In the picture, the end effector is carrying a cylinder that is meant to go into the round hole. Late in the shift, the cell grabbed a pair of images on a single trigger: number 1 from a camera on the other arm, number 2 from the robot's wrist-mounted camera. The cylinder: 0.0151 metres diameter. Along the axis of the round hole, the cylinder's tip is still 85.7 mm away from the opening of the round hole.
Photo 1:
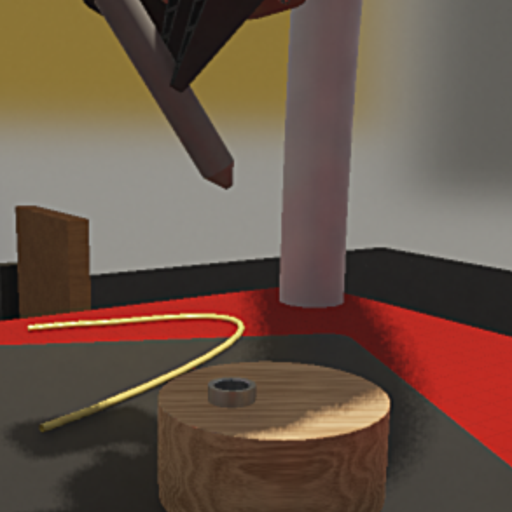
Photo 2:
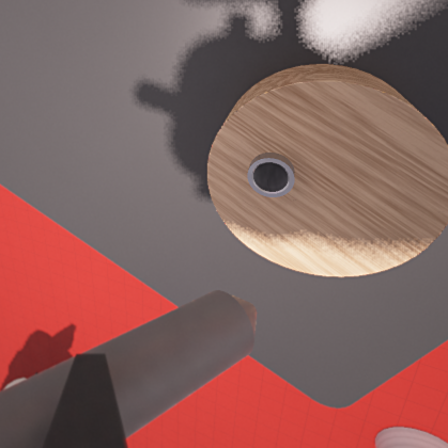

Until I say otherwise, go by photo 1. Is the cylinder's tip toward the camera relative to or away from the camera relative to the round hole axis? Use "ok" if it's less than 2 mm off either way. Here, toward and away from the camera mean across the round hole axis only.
Away
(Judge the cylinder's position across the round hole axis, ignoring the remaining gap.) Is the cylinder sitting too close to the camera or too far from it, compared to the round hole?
Too far
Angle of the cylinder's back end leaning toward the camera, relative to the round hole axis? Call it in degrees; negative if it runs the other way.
10
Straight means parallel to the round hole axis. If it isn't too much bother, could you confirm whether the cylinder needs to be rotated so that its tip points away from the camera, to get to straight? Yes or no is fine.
No
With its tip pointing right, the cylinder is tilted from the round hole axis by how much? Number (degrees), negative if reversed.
31
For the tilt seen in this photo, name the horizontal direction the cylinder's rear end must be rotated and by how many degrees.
Right, 31°
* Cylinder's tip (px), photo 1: (229, 187)
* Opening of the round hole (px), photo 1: (231, 384)
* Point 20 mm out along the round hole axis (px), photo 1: (232, 340)
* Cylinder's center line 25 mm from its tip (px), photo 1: (198, 135)
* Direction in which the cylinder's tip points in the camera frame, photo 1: [0.50, 0.80, 0.32]
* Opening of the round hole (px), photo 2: (270, 178)
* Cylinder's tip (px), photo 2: (250, 309)
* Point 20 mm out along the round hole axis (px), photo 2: (267, 198)
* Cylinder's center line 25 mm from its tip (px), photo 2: (179, 350)
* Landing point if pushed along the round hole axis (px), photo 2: (272, 170)
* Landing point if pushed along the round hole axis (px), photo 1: (227, 381)
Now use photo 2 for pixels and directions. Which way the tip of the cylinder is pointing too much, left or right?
It points too much to the right.
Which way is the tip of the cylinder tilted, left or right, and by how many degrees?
Right, 31 degrees
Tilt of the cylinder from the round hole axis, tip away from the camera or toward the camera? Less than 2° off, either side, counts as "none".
Away
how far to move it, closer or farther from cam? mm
farther, 4.3 mm
